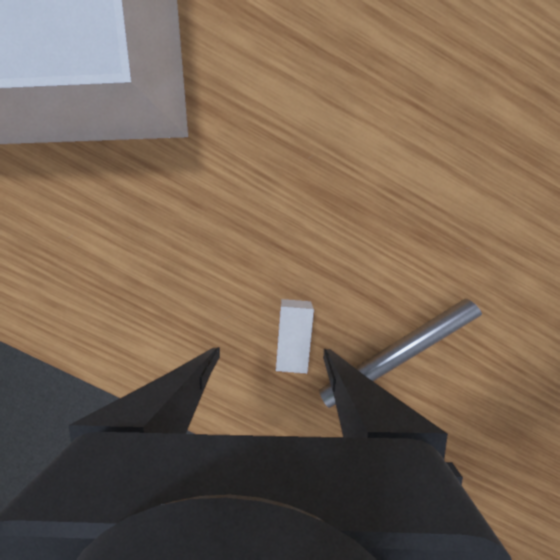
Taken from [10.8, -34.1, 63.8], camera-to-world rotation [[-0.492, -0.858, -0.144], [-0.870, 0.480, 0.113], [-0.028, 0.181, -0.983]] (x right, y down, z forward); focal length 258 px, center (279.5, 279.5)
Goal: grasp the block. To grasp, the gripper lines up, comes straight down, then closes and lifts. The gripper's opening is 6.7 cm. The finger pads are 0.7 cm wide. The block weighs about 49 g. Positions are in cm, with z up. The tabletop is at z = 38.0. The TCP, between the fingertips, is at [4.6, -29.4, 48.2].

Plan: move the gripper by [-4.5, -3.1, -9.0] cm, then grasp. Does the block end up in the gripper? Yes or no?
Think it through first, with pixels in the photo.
Open fingertips: [292, 333] and [359, 334]
Their height above the table: 1.3 cm
Way in: a finger hits the block at [292, 336].
Answer: No

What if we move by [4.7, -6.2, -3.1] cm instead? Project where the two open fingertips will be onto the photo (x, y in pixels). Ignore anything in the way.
[269, 239] and [363, 239]

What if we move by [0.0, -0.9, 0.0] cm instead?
[231, 345] and [335, 347]

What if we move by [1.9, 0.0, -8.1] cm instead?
[231, 296] and [301, 297]

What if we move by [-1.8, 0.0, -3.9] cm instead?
[243, 347] and [326, 348]
